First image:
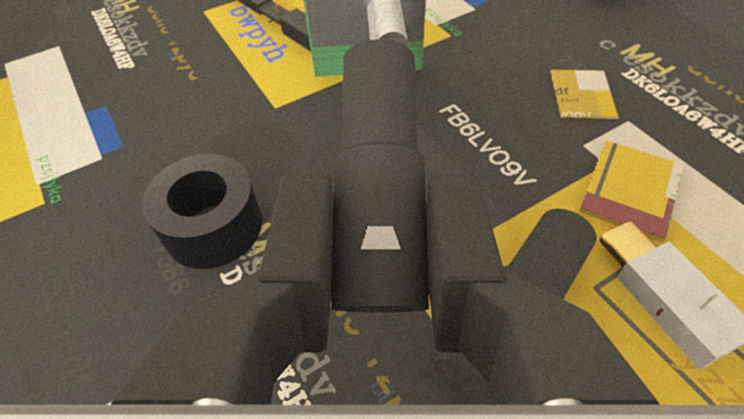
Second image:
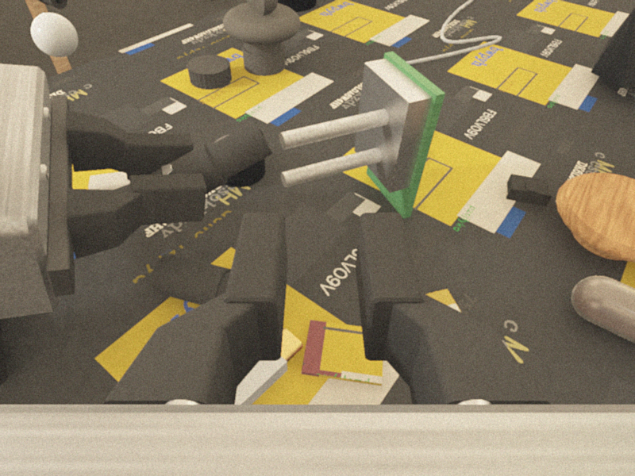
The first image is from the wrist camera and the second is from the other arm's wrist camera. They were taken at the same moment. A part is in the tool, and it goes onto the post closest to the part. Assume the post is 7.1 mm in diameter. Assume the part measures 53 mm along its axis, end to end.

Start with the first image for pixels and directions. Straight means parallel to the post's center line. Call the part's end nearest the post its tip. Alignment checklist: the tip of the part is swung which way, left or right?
right

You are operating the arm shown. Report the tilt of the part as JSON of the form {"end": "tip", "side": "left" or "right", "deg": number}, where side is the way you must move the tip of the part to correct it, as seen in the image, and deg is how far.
{"end": "tip", "side": "left", "deg": 6}

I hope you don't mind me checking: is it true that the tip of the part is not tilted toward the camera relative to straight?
No

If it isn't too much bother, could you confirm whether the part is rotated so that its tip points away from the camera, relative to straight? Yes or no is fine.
No

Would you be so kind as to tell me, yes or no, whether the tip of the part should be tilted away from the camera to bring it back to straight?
Yes

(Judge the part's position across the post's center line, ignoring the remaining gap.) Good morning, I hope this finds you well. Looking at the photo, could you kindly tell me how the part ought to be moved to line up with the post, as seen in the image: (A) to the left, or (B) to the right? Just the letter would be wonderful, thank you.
B

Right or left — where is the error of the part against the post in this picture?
Left

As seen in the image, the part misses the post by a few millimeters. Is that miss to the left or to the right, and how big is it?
To the left, 3.2 mm

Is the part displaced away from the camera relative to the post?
No

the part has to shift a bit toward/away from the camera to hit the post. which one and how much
away, 1.9 mm

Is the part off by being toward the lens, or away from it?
Toward the lens, 1.9 mm.
